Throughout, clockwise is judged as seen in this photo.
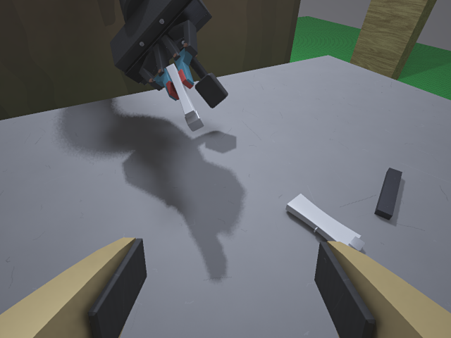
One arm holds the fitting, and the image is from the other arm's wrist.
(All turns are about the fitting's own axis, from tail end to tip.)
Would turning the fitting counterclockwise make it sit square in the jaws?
yes

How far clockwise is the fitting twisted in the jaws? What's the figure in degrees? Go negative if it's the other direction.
+20
